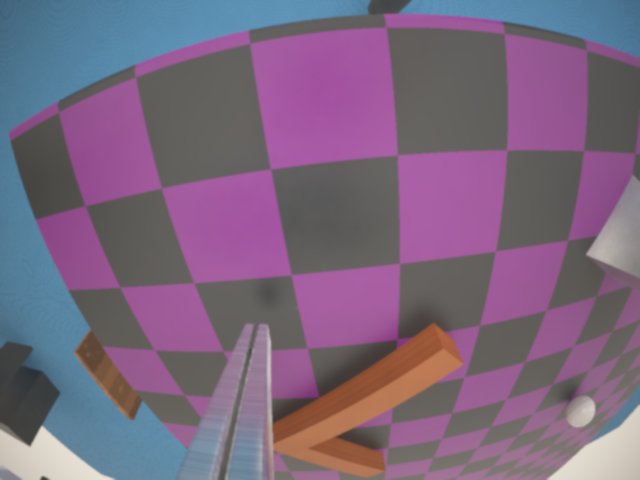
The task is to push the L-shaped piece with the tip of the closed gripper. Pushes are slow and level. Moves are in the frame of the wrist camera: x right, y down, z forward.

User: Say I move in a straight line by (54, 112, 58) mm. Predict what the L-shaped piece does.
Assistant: It slides along with almost no turn.

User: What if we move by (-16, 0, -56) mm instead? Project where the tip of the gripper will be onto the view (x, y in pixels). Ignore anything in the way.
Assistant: (171, 381)

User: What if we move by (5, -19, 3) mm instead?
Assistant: (270, 290)

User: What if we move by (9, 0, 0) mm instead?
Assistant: (277, 333)

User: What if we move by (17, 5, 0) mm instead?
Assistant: (296, 343)
